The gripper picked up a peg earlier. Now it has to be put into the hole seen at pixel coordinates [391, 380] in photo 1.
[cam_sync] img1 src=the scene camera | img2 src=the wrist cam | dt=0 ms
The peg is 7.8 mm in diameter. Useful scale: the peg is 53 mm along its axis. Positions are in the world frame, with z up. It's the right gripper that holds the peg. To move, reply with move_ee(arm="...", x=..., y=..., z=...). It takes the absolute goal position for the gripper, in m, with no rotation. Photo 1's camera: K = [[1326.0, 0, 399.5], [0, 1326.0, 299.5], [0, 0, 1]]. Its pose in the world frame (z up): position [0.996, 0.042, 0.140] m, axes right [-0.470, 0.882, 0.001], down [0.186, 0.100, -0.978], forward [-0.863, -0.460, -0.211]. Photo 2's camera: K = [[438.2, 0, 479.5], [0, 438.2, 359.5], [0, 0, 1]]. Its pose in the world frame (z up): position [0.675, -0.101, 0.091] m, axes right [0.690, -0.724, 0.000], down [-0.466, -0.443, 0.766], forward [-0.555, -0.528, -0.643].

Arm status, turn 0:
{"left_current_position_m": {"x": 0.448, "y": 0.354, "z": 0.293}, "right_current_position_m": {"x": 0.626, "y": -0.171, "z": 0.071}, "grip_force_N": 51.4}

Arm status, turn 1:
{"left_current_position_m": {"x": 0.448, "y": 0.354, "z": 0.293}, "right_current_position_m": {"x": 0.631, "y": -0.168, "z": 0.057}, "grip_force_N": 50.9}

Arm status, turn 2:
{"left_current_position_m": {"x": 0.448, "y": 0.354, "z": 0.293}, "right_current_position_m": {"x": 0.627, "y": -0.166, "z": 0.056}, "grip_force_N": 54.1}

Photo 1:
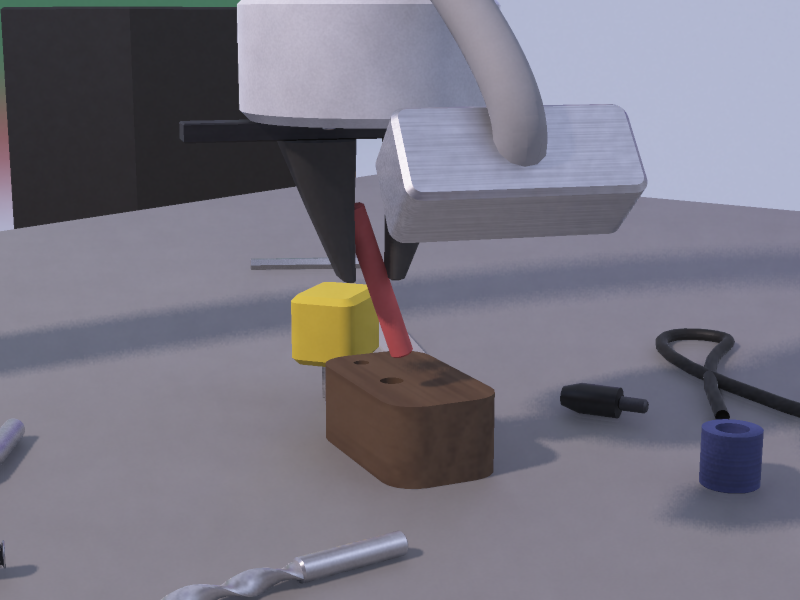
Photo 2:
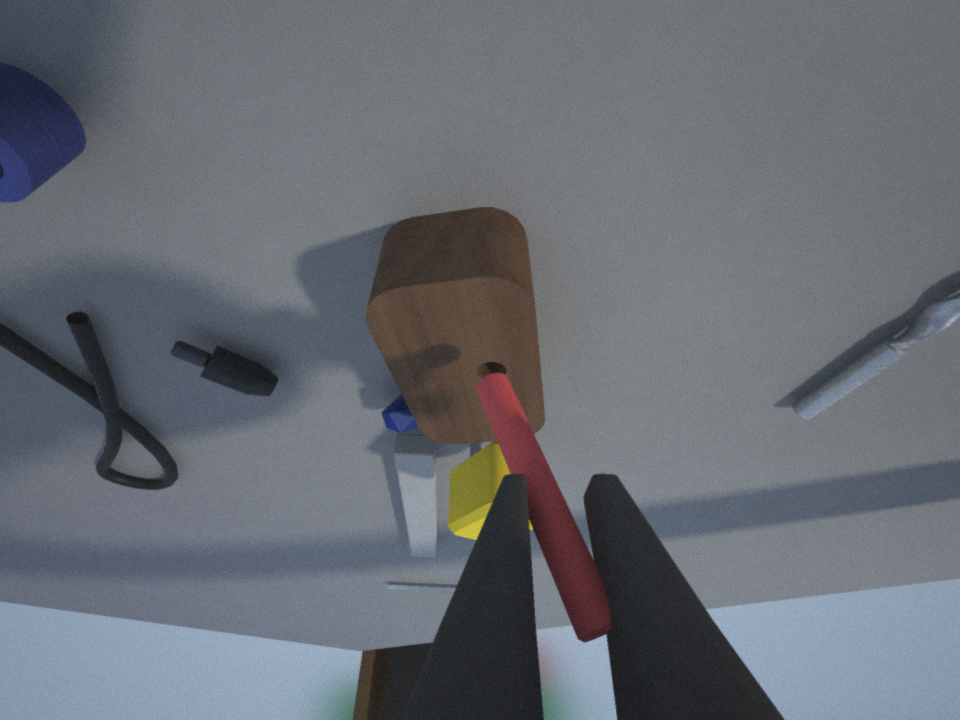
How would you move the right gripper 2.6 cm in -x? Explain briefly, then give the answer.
Now at {"x": 0.627, "y": -0.166, "z": 0.056}
Move by {"x": -0.026, "y": 0.000, "z": 0.000}
x: 0.627 - 0.026 = 0.601
y: -0.166 + 0.000 = -0.166
z: 0.056 + 0.000 = 0.056
Final answer: move_ee(arm="right", x=0.601, y=-0.166, z=0.056)
